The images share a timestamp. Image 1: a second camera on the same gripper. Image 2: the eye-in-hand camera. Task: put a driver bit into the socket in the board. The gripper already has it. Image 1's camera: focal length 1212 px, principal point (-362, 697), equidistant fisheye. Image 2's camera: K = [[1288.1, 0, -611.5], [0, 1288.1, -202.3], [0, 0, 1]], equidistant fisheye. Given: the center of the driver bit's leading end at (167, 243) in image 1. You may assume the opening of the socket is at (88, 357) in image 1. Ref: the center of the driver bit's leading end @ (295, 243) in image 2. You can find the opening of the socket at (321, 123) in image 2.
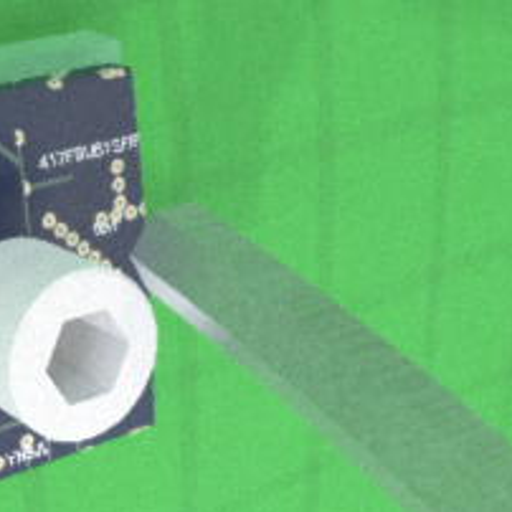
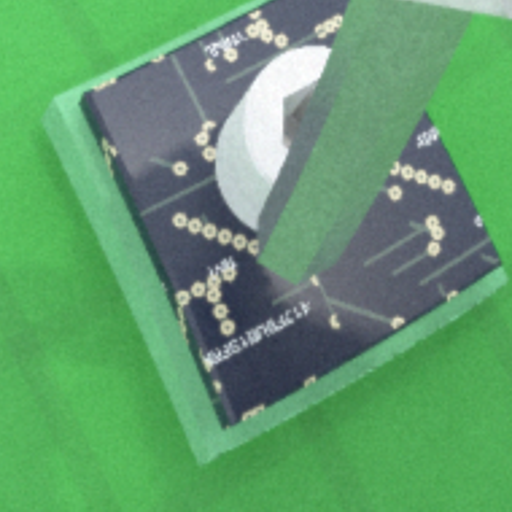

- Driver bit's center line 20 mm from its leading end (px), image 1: (329, 368)
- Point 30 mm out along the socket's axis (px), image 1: (345, 507)
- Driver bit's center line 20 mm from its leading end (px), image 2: (356, 124)
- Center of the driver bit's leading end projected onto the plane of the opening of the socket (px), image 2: (291, 246)
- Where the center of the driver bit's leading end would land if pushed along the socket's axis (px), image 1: (157, 239)
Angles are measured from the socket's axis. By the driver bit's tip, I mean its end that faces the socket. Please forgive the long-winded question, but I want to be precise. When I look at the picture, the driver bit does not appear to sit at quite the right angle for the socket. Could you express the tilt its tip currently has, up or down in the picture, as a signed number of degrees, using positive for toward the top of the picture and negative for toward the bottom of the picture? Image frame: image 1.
+11°
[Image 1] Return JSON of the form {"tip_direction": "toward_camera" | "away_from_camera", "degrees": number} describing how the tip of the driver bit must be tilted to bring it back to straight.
{"tip_direction": "away_from_camera", "degrees": 5}
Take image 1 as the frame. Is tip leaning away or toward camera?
toward
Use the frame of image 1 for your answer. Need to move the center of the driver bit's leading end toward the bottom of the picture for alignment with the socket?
Yes
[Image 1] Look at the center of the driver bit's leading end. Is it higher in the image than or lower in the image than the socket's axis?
Higher
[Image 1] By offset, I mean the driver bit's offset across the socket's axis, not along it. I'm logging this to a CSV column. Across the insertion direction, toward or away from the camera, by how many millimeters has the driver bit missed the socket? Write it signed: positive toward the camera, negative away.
-2
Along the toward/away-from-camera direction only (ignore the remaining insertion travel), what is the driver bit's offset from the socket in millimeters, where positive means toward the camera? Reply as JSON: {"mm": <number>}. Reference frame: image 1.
{"mm": -2}
